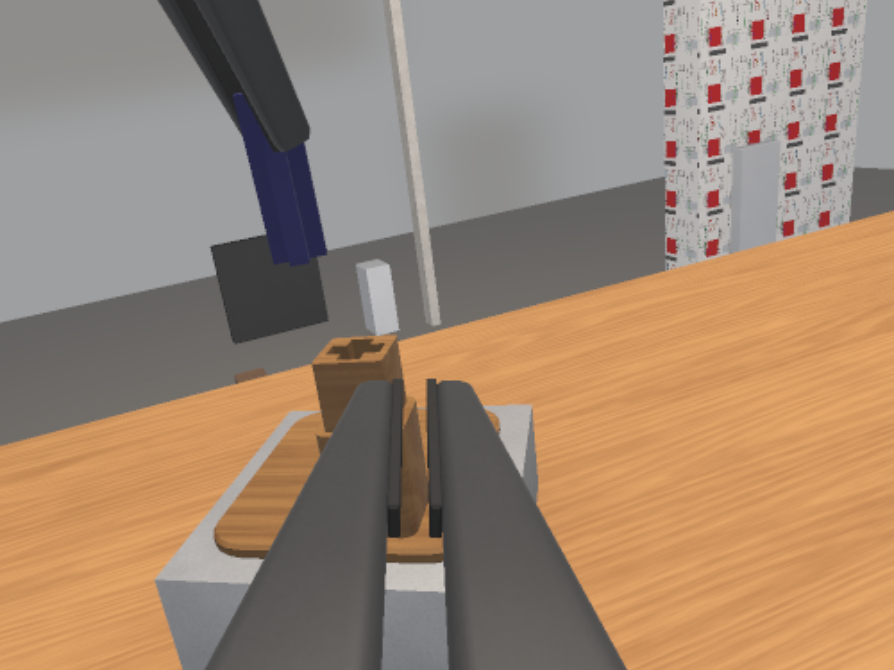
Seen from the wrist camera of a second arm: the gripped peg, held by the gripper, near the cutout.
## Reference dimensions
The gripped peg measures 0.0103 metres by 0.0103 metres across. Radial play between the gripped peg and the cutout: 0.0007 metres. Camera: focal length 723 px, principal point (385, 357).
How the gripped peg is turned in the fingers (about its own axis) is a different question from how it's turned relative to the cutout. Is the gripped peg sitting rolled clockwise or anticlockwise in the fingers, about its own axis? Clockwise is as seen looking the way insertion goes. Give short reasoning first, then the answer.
Across its tip, its midline runs from (274, 261) to (326, 252)
Square in the fingers, that would run from (275, 264) to (325, 249)
So it's rolled about 19° clockwise
Final answer: clockwise

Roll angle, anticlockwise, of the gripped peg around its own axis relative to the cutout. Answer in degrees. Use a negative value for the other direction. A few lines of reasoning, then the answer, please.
Across its tip, its midline runs from (274, 261) to (326, 252)
Matched to the cutout, that would run from (276, 259) to (325, 254)
So it's rolled about 18° anticlockwise
Final answer: 18

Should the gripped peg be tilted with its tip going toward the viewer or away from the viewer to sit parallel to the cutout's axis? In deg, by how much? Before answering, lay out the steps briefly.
If it were straight, the gripped peg would be seen about 78° from end-on
It's seen about 74° from end-on
Its upper end leans 78 - 74 = 4° toward the viewer, so its tip points away from the viewer
Final answer: toward, 4°
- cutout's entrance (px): (355, 349)
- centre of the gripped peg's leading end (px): (300, 257)
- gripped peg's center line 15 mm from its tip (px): (283, 179)
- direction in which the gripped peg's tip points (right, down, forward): [0.17, 0.89, 0.42]
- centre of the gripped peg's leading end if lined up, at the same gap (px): (337, 247)
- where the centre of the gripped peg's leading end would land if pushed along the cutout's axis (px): (320, 360)
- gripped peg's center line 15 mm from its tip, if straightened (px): (285, 178)
